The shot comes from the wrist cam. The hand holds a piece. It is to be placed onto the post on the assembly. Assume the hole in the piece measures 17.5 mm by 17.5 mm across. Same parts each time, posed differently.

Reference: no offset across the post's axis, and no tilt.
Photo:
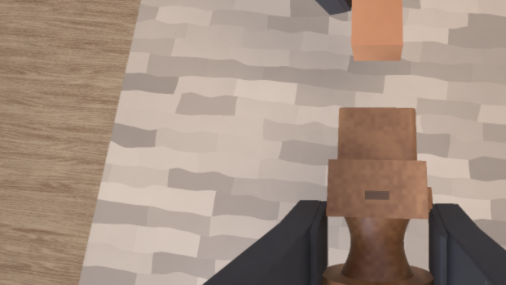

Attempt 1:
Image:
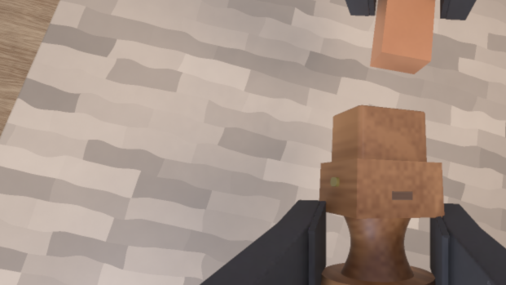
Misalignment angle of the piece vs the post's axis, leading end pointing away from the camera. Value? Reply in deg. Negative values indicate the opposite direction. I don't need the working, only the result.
-1
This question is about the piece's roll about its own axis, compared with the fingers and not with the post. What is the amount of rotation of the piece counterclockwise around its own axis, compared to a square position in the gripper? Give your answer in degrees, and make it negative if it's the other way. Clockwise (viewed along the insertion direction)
-27
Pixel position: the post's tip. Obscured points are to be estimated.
(398, 63)

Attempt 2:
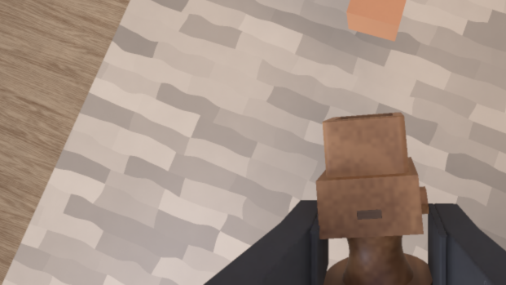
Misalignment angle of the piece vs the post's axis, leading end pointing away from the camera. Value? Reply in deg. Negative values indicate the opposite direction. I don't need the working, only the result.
-7
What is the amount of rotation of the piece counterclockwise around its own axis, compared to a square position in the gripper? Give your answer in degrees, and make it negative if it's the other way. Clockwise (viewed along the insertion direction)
+1
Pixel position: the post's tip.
(372, 27)

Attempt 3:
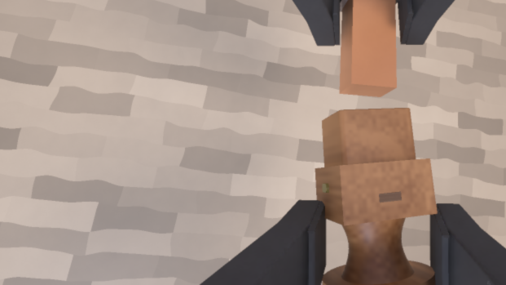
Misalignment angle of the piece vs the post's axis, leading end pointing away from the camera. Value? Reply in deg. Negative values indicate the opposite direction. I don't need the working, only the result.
-2
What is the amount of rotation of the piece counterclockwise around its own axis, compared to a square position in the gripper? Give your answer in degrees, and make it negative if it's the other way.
-22
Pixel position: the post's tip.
(366, 90)

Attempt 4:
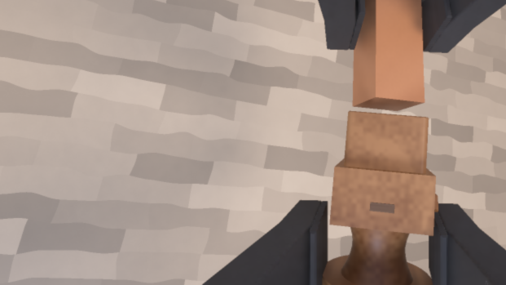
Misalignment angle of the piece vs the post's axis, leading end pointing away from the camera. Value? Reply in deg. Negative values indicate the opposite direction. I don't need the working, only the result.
-8
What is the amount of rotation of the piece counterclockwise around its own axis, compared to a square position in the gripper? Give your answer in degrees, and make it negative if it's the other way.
0
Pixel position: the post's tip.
(387, 104)

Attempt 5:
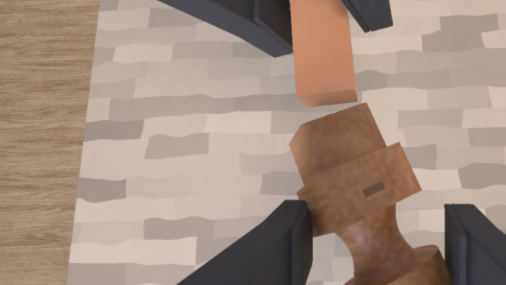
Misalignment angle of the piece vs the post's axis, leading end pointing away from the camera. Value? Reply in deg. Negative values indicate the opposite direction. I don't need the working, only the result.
+2
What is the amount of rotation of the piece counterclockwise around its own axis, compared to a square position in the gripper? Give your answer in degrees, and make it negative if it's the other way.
-23
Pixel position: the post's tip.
(329, 99)

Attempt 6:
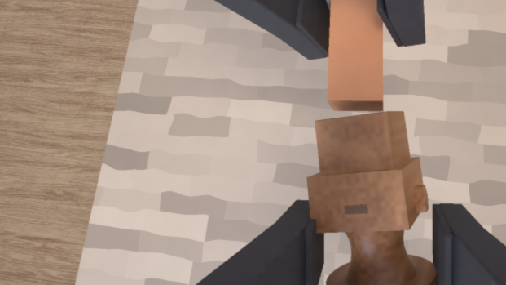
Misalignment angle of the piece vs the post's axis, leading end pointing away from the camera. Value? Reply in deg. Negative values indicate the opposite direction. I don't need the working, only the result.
-8
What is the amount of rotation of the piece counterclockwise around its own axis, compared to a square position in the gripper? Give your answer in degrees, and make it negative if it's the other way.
+15
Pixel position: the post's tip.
(356, 106)

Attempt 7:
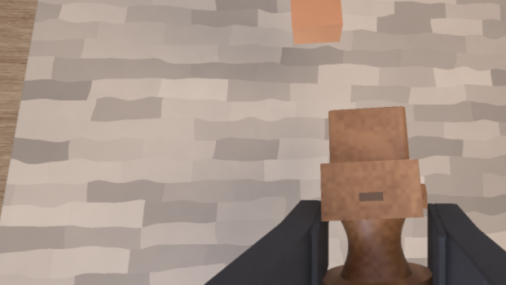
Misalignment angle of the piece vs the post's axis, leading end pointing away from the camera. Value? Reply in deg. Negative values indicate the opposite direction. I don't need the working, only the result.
0
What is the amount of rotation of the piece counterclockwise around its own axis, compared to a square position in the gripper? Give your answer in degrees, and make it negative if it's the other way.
0
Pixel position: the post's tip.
(317, 34)
